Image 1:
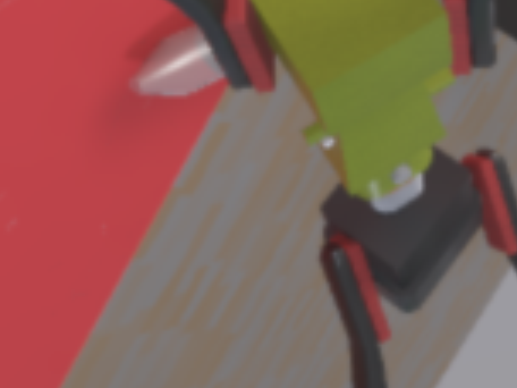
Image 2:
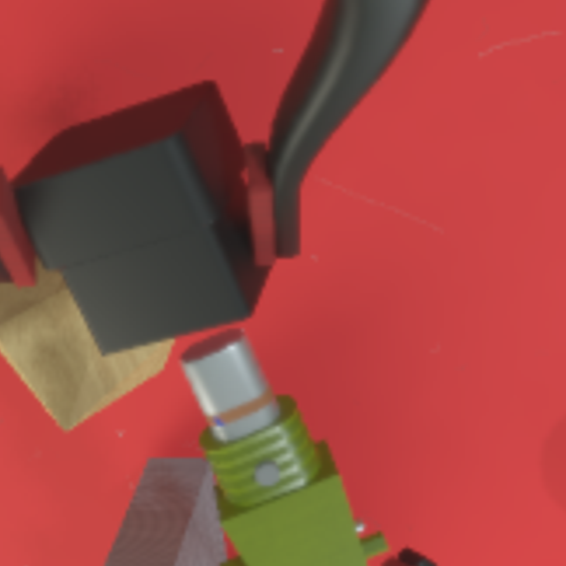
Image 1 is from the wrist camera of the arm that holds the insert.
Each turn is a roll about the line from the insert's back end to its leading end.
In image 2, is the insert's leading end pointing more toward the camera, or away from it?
Toward

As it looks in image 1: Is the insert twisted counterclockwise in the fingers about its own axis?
Yes
